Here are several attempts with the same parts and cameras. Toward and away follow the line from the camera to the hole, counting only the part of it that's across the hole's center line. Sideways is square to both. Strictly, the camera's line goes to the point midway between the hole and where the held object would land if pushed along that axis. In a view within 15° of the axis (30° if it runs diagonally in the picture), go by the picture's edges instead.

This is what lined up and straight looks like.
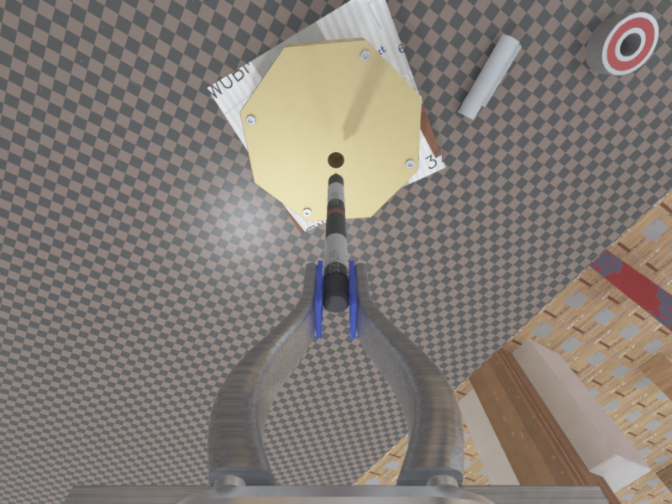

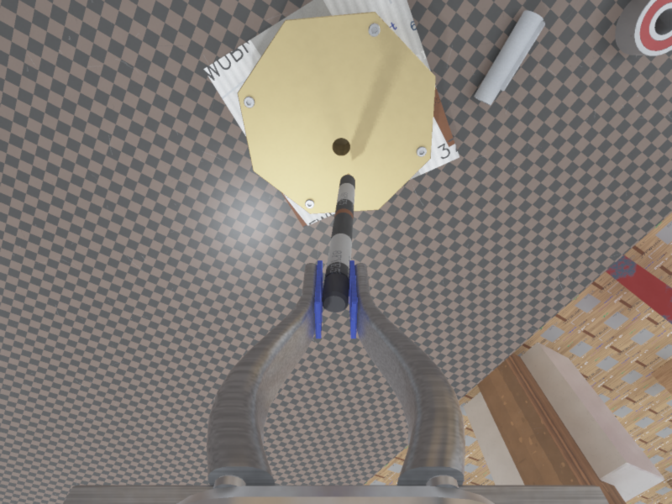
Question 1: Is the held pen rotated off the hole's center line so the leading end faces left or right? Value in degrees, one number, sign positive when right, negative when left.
3
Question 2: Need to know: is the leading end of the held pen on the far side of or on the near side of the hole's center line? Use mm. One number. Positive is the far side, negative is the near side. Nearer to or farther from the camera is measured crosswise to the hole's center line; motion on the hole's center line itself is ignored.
13.4
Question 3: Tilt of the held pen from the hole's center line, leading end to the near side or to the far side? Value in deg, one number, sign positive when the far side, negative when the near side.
0
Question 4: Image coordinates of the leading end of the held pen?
(348, 173)
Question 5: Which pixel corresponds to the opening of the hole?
(341, 147)
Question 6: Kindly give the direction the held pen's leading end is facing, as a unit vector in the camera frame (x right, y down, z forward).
[0.07, -0.53, 0.85]

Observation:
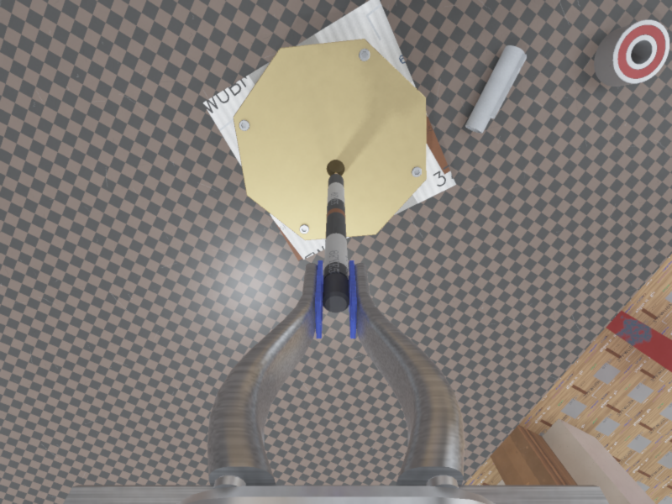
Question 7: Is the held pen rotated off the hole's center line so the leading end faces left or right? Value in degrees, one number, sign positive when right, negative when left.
-1
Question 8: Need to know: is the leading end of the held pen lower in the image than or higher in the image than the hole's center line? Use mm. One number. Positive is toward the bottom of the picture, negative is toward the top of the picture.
2.3
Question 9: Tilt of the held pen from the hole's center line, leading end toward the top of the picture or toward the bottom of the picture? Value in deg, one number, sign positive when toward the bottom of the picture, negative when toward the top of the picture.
-12
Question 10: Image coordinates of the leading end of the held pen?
(335, 173)
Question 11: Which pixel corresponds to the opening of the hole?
(335, 168)
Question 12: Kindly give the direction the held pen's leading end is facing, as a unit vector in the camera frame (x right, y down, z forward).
[0.00, -0.53, 0.85]

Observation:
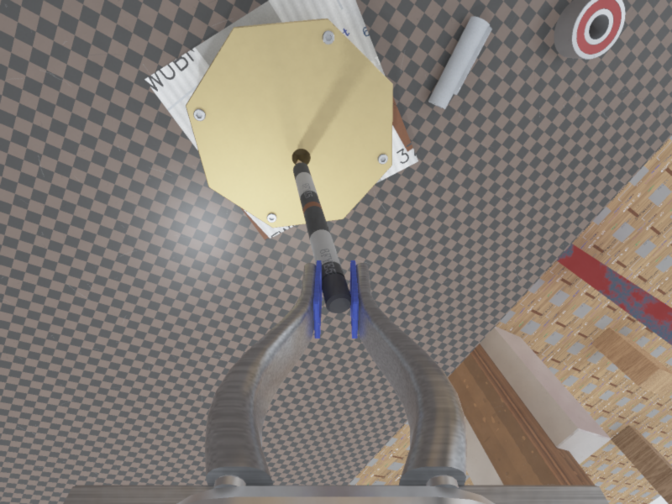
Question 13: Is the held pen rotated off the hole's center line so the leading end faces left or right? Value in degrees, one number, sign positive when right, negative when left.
-4
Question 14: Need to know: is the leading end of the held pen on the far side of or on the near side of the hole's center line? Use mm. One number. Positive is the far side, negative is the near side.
1.1
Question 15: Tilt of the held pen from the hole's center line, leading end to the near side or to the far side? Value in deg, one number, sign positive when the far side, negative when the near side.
-5
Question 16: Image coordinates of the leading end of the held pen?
(298, 160)
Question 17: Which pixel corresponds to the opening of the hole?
(301, 157)
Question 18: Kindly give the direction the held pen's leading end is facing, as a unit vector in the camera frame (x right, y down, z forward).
[-0.19, -0.59, 0.78]

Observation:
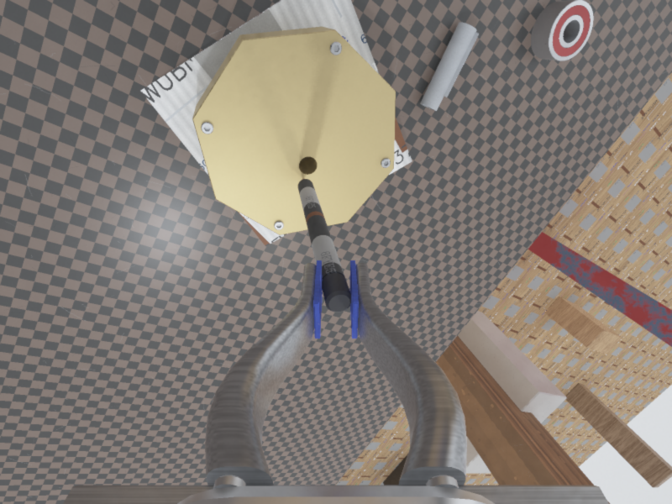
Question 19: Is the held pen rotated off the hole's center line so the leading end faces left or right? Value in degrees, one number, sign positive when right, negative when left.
3
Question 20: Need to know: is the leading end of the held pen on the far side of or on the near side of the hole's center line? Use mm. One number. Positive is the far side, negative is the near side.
6.0
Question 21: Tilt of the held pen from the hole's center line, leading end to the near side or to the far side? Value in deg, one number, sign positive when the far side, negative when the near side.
5
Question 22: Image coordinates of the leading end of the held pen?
(303, 178)
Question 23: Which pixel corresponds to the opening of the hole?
(308, 165)
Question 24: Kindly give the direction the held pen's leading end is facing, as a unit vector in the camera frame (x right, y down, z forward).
[-0.17, -0.50, 0.85]

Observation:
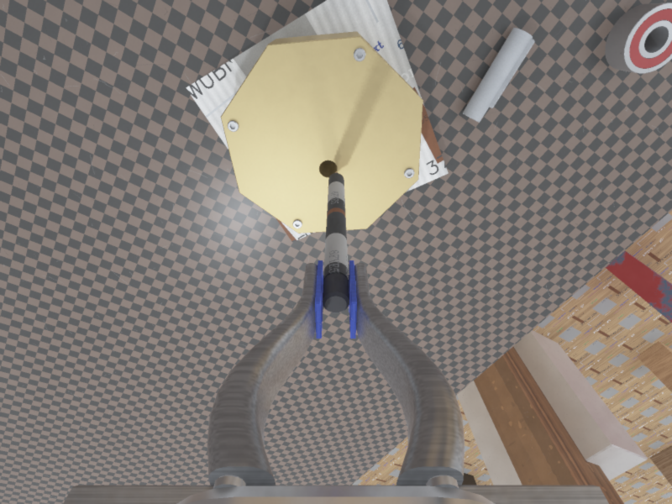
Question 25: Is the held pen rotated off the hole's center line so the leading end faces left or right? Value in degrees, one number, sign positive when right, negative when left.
0
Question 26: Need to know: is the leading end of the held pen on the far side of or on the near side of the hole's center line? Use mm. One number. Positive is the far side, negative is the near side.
1.7
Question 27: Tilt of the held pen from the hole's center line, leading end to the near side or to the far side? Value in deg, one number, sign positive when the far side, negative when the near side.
2
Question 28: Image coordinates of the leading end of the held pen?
(336, 172)
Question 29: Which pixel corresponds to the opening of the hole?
(328, 169)
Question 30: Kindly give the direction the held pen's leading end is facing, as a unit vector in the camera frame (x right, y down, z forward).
[0.00, -0.54, 0.84]

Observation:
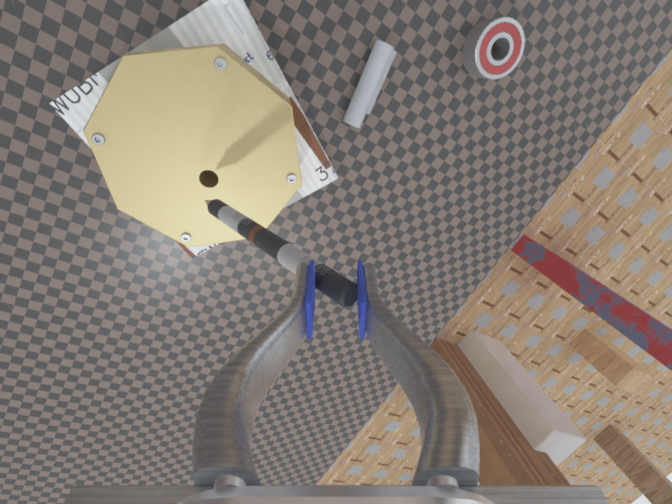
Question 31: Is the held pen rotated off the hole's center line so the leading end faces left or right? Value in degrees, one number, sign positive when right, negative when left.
-25
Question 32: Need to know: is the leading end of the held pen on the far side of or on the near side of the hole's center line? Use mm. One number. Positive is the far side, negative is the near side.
4.4
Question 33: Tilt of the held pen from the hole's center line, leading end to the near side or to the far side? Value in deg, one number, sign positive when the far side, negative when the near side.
18
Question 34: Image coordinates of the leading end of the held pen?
(205, 200)
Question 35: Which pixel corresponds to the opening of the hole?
(208, 179)
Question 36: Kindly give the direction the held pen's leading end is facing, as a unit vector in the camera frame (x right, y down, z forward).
[-0.64, -0.36, 0.68]

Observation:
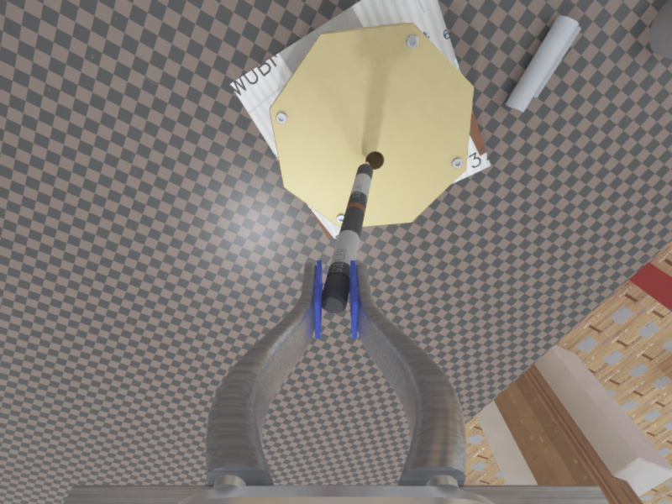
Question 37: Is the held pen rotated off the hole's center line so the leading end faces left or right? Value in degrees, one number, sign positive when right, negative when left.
10
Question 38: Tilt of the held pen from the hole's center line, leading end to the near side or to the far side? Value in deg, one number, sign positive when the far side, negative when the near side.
-1
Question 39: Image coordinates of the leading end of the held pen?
(367, 161)
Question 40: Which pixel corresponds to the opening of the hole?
(374, 160)
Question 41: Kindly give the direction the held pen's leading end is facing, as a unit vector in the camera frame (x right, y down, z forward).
[0.16, -0.58, 0.80]
